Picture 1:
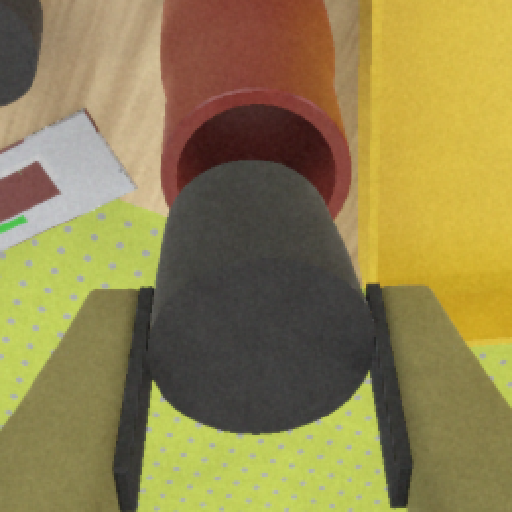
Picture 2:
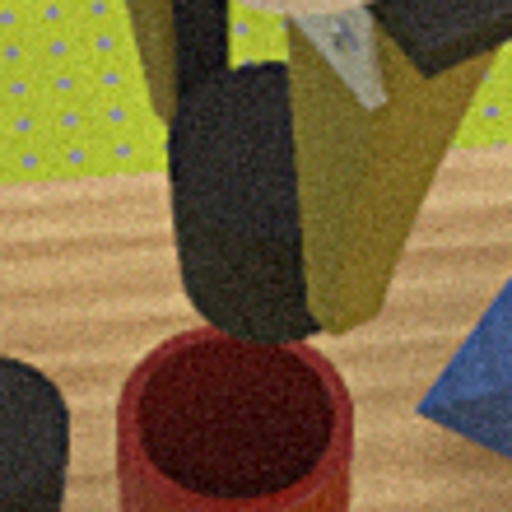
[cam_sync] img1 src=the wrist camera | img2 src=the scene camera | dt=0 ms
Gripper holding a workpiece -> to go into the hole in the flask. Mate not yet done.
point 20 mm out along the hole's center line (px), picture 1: [261, 242]
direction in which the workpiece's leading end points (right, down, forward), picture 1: [-0.09, -0.65, 0.76]
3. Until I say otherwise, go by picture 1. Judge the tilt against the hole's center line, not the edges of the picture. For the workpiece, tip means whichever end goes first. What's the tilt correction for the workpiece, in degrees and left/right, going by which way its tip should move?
2.0° right
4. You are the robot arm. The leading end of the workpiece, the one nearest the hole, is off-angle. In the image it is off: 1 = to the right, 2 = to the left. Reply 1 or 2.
2
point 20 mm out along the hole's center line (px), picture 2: [236, 334]
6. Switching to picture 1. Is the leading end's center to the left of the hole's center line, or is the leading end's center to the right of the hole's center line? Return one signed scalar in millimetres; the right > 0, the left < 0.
-1.9
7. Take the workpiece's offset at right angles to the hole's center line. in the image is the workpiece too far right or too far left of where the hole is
too far left
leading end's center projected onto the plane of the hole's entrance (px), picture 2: [267, 386]
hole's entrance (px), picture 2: [235, 417]
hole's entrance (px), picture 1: [256, 178]
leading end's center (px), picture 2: [270, 269]
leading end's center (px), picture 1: [248, 234]
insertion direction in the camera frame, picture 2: [-0.06, 0.56, 0.83]
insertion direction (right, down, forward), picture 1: [-0.05, -0.65, 0.76]
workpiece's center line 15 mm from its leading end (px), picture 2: [274, 205]
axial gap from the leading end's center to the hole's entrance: 27.6 mm
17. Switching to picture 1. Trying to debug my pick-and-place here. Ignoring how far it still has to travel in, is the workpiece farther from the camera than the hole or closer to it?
Closer
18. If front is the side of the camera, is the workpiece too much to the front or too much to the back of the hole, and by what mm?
Too much to the front, 6.7 mm.
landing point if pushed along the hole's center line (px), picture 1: [243, 144]
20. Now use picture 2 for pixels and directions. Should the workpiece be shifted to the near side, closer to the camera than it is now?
Yes
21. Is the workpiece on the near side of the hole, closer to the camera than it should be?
No
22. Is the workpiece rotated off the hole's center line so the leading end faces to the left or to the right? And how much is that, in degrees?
1.2° left
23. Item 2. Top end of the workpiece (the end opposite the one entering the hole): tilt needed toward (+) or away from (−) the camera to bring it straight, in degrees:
-1.6°
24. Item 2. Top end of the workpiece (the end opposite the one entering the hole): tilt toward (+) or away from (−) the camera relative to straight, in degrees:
1.6°
